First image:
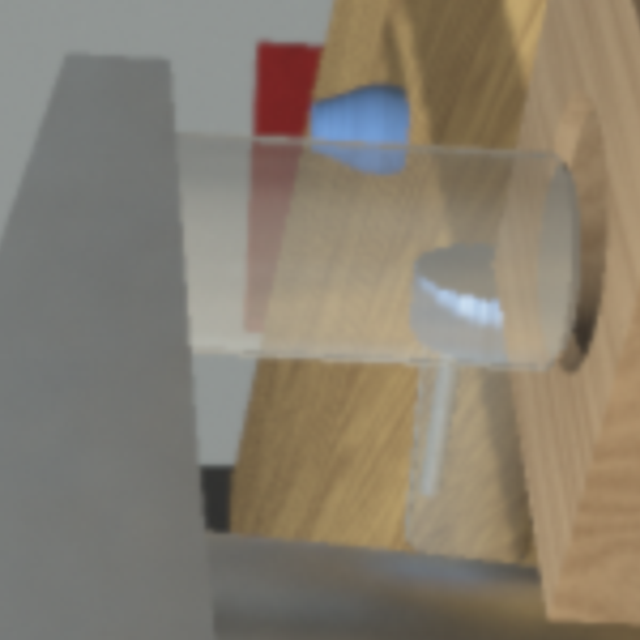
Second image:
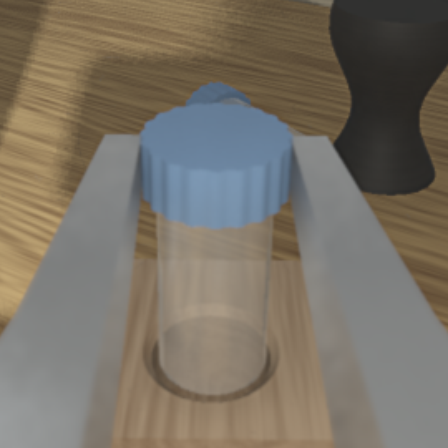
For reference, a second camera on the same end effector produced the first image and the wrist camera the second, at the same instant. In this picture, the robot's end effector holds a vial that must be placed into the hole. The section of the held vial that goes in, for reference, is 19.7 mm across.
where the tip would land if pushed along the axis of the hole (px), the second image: (212, 366)
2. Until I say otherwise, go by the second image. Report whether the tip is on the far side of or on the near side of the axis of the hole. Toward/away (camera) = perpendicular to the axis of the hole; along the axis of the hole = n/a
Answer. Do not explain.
near side
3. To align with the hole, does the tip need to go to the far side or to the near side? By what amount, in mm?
far side, 4.6 mm
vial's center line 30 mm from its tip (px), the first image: (228, 243)
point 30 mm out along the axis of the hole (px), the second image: (213, 214)
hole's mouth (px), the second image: (211, 348)
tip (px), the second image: (212, 357)
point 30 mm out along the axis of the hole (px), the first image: (251, 213)
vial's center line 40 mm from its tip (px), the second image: (216, 167)
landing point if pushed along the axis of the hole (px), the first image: (581, 262)
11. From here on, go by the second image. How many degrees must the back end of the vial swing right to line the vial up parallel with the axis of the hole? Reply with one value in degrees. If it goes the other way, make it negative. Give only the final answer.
0
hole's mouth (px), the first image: (573, 230)
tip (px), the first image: (558, 261)
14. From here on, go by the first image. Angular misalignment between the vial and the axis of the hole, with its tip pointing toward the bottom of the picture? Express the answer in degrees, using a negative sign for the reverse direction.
0
